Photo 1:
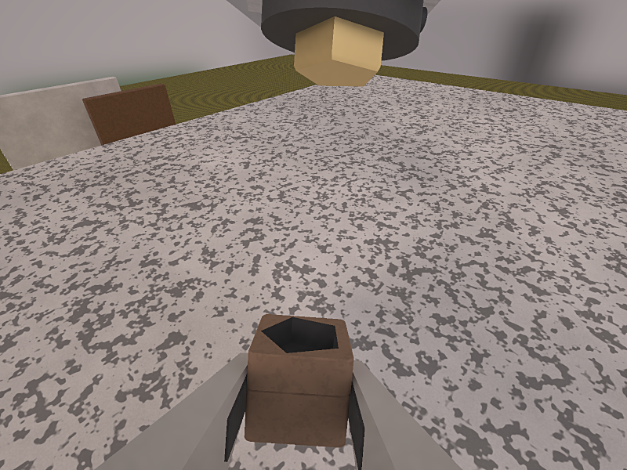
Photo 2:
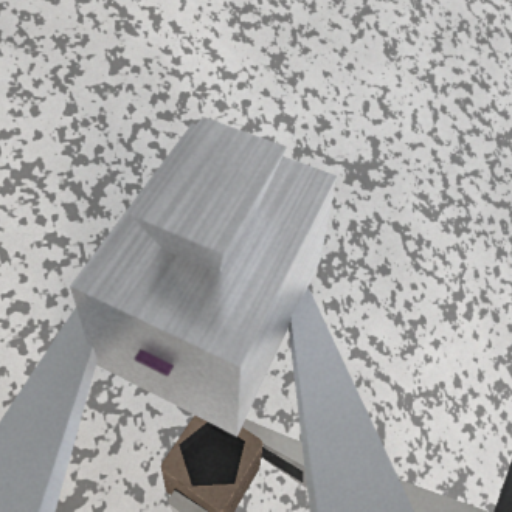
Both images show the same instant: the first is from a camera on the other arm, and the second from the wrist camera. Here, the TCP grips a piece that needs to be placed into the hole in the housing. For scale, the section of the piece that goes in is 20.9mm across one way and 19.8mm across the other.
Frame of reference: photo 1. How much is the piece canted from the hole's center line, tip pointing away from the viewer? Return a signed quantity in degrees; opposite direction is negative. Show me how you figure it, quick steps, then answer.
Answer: If it were straight, the piece would be seen about 108° from end-on
It's seen about 108° from end-on
Its back end leans 108 - 108 = 0°
Answer: 0

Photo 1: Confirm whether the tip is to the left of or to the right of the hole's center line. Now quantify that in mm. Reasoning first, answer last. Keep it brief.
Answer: Tip at (337, 75), hole at (302, 333)
Gap along the axis ≈ 68.1 mm
Pushed straight in, it lands at (316, 332)
Its miss has a component of 14.0 px to the right
Scale that way ≈ 3.59 px/mm
Offset = 14.0 / 3.59 = 3.9 mm
Answer: Right, 3.9 mm

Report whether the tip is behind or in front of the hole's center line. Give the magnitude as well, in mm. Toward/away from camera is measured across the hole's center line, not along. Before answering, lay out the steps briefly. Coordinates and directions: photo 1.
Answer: Photo 1: tip at (337, 75), hole at (302, 333)
Photo 2: tip at (214, 347), hole at (212, 454)
Let g be the gap along the axis, d the offset away from photo 1's camera, and s the offset to the right in photo 1
s ≈ 3.9 mm
In photo 1 it looks 62.0 mm out along the axis: 0.9 g + 0.43 d - 0.01 s = 62.0
In photo 2 it looks 1.3 mm across the axis (right is positive): -0.8 d + 0.6 s = 1.3
Solving: g = 68.3 mm, d = 1.3 mm
Answer: Behind, 1.3 mm

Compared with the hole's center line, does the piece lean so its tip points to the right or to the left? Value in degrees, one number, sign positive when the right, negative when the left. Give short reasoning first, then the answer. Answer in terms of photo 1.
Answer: Tip at (337, 75)
10 mm back along its center line: (341, 32)
If it were straight, that would be at (341, 32)
The difference has a component of 0.0 px to the right
At about 4.09 px/mm, that's 0.0 / 4.09 = 0.0 mm
Its back end leans asin(0.0 / 10) = 0° that way
Answer: 0

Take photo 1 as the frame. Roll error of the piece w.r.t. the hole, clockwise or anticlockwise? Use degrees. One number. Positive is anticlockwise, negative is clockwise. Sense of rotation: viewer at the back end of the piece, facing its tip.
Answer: 7

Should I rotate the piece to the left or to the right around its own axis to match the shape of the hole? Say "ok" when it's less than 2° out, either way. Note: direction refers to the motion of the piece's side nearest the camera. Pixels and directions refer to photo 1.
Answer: Left
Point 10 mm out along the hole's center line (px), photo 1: (305, 299)
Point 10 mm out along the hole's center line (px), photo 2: (212, 443)
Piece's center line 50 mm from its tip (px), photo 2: (212, 235)
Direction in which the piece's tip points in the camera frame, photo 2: [-0.01, 0.69, 0.73]
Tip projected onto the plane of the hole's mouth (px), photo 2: (215, 441)
